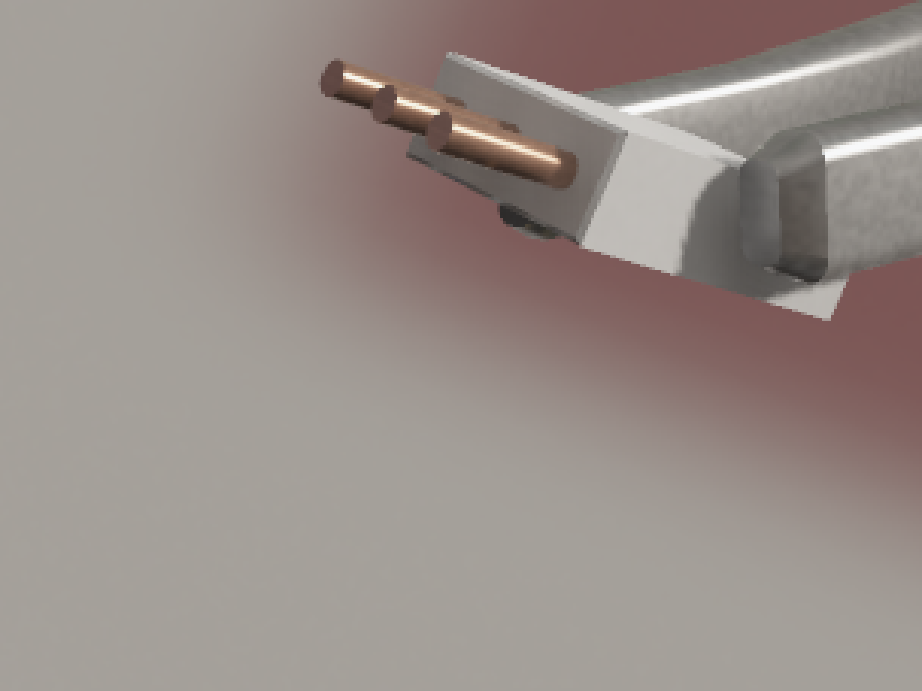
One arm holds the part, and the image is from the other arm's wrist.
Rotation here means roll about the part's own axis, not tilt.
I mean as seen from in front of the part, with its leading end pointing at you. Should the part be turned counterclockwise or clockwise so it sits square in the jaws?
counterclockwise
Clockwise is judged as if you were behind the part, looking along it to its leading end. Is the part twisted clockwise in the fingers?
no
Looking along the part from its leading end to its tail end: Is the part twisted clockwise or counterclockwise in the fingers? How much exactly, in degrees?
12° clockwise
